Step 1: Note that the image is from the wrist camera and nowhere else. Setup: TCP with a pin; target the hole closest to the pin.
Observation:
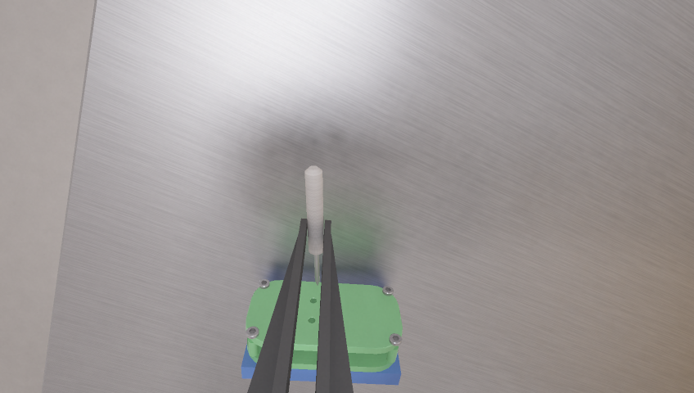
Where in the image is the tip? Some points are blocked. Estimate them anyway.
(317, 285)

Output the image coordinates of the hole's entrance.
(311, 320)

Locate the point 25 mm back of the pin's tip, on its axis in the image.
(316, 248)

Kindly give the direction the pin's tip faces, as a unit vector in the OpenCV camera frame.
[-0.01, 0.85, 0.52]

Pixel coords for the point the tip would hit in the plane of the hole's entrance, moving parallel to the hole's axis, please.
(315, 318)

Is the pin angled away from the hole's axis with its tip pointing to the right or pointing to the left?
Right

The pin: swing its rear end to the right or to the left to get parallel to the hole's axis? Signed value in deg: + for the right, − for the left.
4

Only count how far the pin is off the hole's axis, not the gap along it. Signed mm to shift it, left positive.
2 mm

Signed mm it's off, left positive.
-2 mm

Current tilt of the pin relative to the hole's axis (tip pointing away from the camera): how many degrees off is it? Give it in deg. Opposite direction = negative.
1

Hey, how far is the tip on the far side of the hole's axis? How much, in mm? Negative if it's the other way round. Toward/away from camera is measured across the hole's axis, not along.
2
